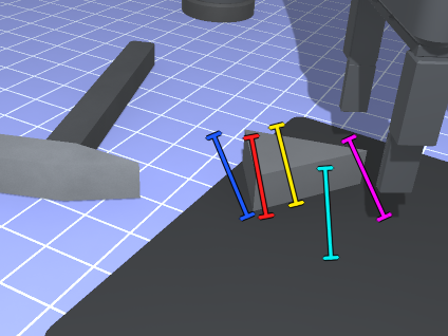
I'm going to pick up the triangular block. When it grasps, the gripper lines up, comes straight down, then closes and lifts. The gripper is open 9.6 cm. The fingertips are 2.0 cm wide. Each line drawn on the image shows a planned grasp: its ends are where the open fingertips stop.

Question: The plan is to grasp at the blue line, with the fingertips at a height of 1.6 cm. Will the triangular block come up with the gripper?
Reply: No.
